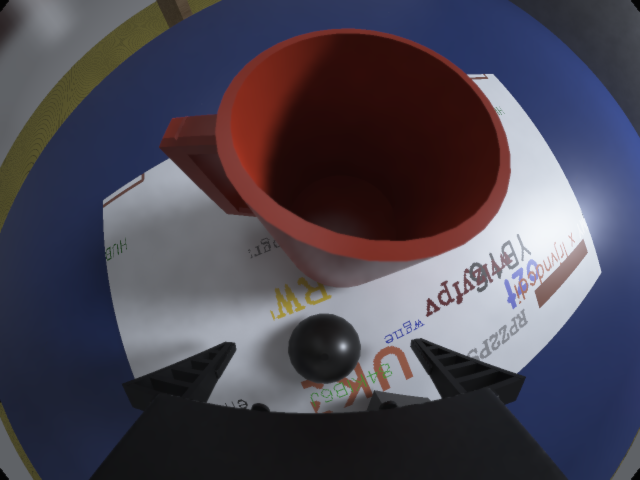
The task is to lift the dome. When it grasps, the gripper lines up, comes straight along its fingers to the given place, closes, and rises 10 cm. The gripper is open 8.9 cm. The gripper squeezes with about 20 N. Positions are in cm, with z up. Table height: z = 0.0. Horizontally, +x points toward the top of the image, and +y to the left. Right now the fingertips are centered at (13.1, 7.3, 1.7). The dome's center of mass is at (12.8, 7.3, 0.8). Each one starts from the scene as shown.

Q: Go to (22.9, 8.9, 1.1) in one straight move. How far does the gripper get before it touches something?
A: About 3.6 cm

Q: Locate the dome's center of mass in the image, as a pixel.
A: (324, 351)

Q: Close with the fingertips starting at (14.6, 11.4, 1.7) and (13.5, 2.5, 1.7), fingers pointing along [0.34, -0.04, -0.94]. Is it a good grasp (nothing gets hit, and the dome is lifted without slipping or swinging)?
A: No

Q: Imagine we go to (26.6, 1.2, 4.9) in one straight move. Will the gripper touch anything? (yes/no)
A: yes
